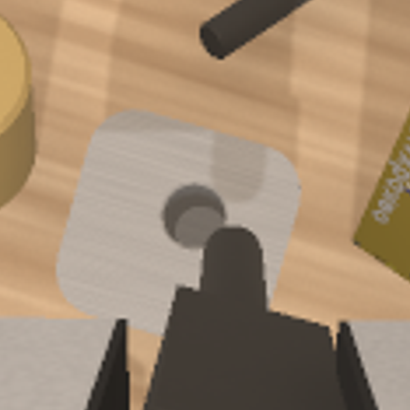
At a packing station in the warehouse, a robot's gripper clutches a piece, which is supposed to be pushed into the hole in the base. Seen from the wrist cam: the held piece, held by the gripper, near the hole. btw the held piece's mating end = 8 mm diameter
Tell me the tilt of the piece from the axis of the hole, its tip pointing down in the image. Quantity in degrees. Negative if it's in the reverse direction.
-16.5
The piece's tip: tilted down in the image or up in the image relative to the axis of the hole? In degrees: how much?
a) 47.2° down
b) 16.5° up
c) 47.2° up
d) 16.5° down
b
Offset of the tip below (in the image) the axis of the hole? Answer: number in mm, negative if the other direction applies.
6.5
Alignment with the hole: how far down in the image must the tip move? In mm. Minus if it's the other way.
-6.5
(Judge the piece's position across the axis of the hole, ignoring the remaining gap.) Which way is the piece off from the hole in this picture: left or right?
right
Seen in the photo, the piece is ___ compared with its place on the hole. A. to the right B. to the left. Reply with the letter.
A
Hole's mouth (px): (194, 215)
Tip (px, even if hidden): (232, 253)
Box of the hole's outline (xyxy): [163, 184, 225, 246]
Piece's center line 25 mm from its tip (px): (232, 305)
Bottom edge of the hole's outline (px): (194, 247)
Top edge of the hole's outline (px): (194, 184)
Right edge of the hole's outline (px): (225, 215)
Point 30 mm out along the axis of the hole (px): (185, 193)
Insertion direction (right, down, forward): [0.00, -0.05, 1.00]
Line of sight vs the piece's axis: 13.4°
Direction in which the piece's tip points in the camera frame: [0.00, -0.34, 0.94]
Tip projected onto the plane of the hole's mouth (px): (232, 259)
